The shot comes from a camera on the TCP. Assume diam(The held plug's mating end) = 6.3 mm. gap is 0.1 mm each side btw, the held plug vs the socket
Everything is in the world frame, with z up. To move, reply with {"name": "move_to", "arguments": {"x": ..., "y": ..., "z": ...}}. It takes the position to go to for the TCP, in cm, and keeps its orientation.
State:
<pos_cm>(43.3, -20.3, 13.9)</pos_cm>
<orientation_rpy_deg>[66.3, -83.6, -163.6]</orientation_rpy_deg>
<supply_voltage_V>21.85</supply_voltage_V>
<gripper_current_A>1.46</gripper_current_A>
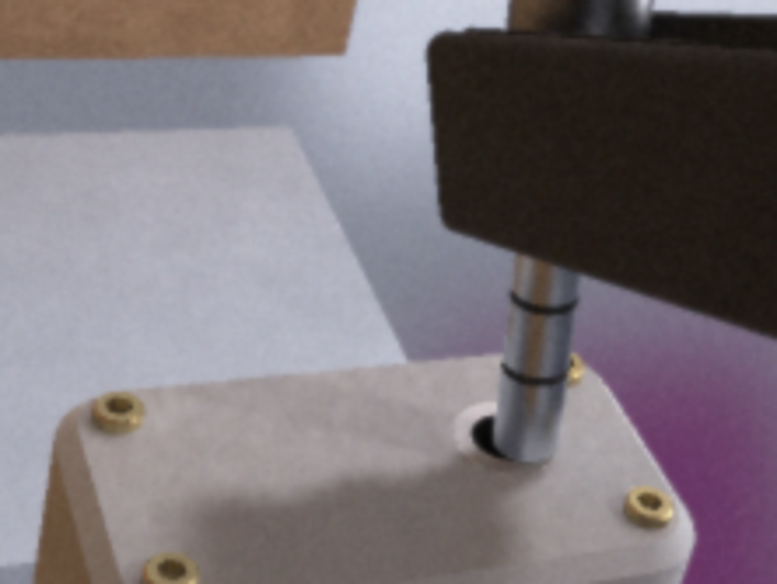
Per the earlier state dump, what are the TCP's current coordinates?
(43.3, -20.3, 13.9)

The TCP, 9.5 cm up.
{"name": "move_to", "arguments": {"x": 43.3, "y": -20.3, "z": 23.4}}

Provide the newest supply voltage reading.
21.85 V
